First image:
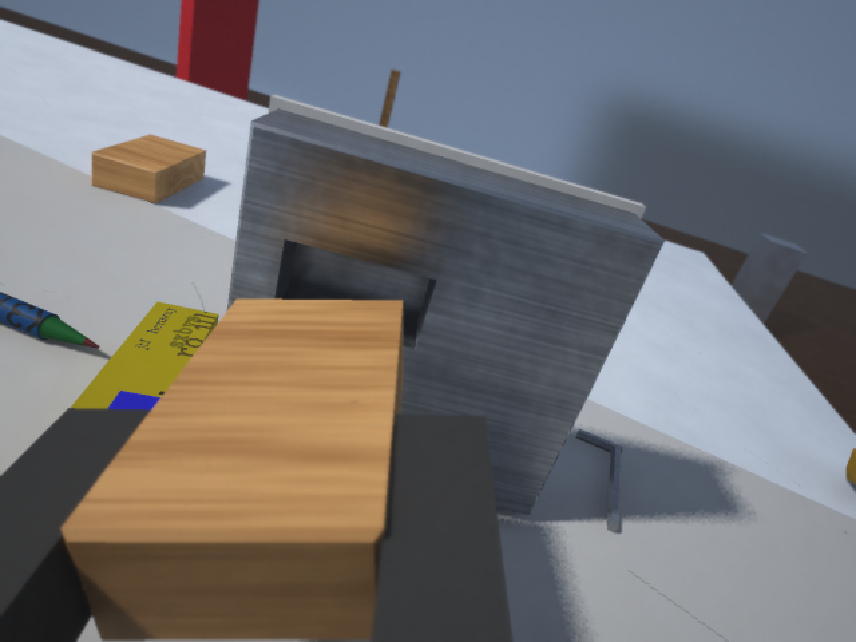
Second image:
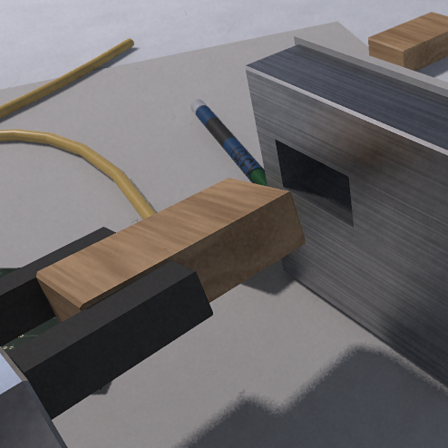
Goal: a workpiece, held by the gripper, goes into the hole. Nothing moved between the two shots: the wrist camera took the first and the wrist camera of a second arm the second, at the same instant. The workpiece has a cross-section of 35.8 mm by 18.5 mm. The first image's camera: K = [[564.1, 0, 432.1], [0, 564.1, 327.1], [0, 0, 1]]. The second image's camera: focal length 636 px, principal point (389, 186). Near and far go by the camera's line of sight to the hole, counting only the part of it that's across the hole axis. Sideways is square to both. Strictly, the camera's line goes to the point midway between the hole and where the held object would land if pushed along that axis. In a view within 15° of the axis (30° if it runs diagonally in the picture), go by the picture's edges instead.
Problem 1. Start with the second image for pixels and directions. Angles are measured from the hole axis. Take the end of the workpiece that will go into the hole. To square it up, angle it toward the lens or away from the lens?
Toward the lens

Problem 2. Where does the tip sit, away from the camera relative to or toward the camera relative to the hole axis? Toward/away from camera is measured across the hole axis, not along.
Away

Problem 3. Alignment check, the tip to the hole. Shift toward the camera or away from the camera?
Toward

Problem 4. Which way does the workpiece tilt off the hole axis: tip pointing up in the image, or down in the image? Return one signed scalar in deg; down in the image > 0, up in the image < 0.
+1

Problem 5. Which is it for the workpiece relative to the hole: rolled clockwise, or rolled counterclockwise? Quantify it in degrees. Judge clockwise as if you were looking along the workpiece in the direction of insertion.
Counterclockwise, 15 degrees

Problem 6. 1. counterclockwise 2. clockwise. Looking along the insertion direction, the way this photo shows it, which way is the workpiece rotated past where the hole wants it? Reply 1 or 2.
1
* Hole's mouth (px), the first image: (353, 297)
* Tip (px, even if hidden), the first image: (323, 335)
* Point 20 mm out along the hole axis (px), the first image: (340, 334)
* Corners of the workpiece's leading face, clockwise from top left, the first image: (243, 301), (398, 302), (399, 368), (252, 367)
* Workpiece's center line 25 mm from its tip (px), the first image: (302, 396)
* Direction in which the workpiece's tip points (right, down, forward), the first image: [-0.01, -0.44, 0.90]
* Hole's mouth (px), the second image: (313, 182)
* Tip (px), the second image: (267, 207)
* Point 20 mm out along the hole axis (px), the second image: (266, 208)
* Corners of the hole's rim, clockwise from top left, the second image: (274, 138), (348, 176), (353, 227), (283, 187)
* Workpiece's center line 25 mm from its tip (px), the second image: (203, 243)
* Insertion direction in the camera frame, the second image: [0.69, -0.44, 0.58]
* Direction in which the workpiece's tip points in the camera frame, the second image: [0.68, -0.42, 0.61]
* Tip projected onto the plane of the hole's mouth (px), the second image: (307, 185)
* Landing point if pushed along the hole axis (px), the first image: (336, 303)
